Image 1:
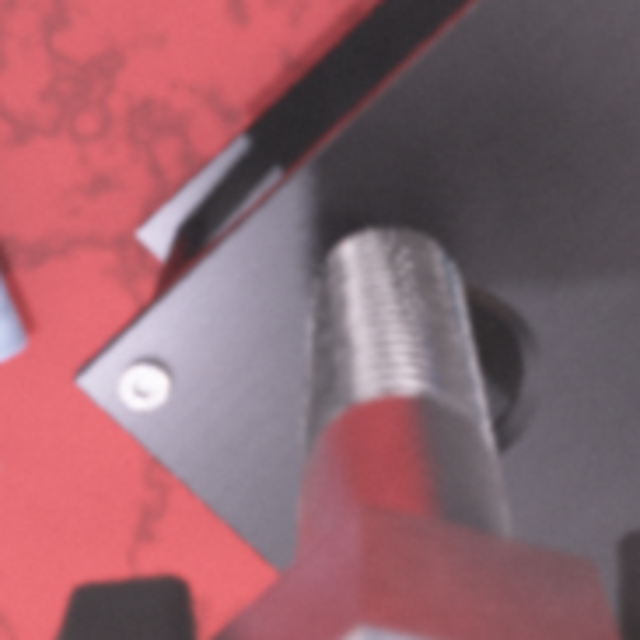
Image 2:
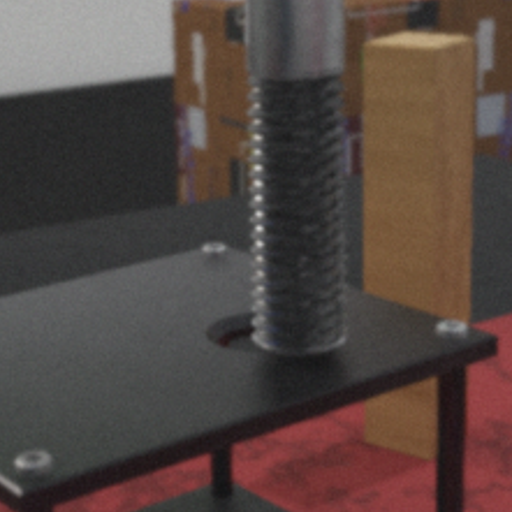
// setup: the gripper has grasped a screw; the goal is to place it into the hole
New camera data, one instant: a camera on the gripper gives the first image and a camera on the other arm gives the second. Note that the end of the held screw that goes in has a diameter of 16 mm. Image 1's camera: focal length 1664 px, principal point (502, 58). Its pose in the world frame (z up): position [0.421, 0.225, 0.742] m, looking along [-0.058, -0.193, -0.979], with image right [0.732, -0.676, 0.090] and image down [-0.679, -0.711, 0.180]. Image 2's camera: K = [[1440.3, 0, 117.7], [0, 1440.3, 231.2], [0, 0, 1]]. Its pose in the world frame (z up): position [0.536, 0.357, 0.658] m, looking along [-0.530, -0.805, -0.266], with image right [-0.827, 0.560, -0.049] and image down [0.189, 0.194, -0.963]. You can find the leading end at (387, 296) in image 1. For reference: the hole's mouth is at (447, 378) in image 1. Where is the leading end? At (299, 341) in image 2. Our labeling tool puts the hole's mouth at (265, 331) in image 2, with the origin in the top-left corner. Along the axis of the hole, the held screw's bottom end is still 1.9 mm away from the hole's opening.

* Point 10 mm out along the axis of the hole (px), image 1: (452, 415)
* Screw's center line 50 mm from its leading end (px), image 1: (401, 508)
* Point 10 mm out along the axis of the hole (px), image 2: (264, 277)
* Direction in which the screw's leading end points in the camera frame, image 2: [0.05, 0.96, 0.27]
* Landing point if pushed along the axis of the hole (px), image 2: (300, 351)
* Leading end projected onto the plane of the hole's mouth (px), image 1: (386, 290)
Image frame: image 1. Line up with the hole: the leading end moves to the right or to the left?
Right
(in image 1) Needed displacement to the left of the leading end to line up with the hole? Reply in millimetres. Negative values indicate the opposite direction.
-5.3
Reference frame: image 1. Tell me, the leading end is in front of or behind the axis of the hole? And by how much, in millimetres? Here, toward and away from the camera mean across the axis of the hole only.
In front, 10.7 mm
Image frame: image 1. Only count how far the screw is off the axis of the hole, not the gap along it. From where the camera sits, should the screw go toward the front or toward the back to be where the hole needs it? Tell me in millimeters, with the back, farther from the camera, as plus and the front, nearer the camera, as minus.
+10.7 mm
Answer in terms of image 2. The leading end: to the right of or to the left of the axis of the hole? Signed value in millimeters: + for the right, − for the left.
+5.9
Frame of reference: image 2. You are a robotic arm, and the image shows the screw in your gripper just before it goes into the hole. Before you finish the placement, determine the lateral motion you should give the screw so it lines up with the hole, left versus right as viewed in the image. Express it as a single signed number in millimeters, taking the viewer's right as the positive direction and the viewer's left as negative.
-5.9 mm
